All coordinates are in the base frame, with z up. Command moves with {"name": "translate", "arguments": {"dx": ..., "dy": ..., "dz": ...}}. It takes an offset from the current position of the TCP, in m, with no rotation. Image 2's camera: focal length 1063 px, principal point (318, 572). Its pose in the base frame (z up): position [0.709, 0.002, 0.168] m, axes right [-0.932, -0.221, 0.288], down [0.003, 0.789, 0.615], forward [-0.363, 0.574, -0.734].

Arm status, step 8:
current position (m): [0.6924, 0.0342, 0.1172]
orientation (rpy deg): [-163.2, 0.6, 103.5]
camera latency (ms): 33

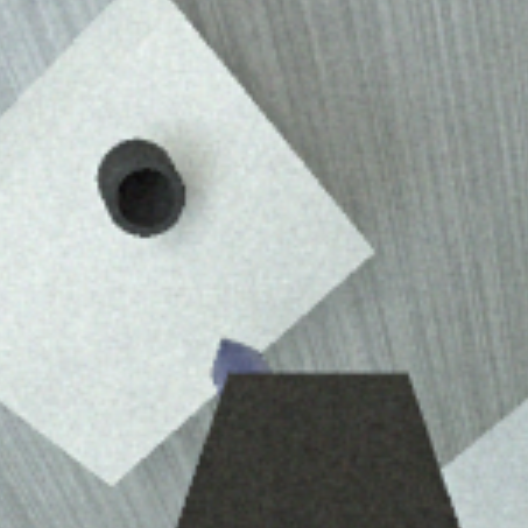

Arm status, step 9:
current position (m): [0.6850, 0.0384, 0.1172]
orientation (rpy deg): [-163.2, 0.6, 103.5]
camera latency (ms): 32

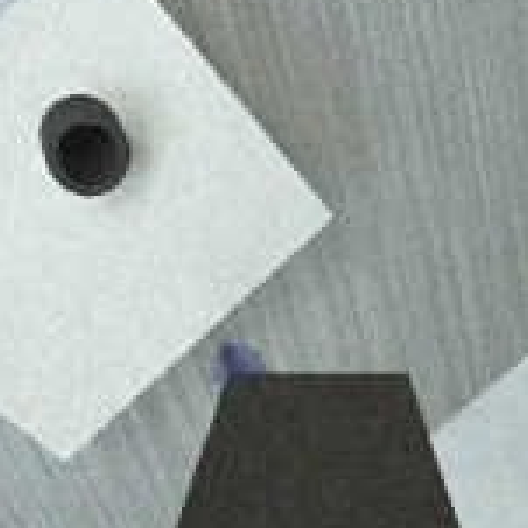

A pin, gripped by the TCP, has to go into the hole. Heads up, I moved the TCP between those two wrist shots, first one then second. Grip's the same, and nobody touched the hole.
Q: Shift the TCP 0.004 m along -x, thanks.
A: {"name": "translate", "arguments": {"dx": -0.0040, "dy": 0.0000, "dz": 0.0000}}

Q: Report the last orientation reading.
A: [-163.2, 0.6, 103.5]

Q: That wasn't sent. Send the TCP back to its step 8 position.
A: {"name": "translate", "arguments": {"dx": 0.0074, "dy": -0.0042, "dz": 0.0000}}
